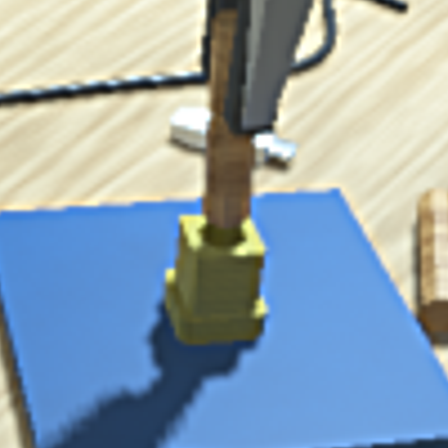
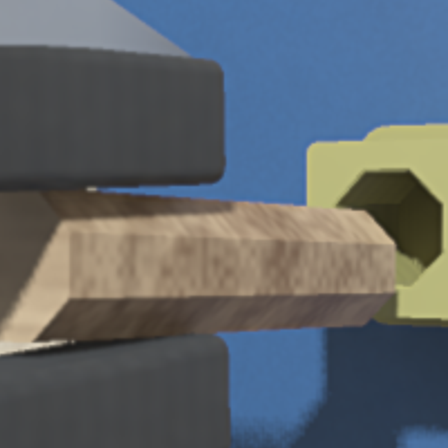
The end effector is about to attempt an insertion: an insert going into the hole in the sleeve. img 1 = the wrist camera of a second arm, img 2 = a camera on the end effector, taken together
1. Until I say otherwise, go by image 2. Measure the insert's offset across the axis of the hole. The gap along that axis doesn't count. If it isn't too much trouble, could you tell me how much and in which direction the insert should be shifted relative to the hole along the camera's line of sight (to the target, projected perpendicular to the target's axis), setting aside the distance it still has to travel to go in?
1.0 mm toward the camera
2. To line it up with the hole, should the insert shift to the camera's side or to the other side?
the camera's side
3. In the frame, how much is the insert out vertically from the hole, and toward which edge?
3.1 mm, toward the bottom edge
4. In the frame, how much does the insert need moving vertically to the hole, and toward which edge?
3.1 mm, toward the top edge
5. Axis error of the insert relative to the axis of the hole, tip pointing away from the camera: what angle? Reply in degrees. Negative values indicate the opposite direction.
-2
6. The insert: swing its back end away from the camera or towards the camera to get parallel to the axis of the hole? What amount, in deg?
towards, 2°
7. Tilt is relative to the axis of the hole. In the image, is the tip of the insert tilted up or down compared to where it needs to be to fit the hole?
down
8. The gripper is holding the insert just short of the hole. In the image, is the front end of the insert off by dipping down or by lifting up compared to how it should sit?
down
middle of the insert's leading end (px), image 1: (226,214)
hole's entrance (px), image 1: (222,234)
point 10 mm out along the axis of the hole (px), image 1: (227,195)
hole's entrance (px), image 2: (386,228)
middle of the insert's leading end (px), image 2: (343,267)
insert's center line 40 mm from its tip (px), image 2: (61,264)
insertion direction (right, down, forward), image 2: [0.55, 0.01, 0.84]
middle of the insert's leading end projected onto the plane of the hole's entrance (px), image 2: (378,264)
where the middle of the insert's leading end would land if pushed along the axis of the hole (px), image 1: (222,242)
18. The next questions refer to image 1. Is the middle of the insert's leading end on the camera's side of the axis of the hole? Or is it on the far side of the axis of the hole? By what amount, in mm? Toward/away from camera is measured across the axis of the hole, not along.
camera's side, 3.3 mm
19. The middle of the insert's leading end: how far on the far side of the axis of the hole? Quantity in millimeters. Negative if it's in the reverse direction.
-3.3
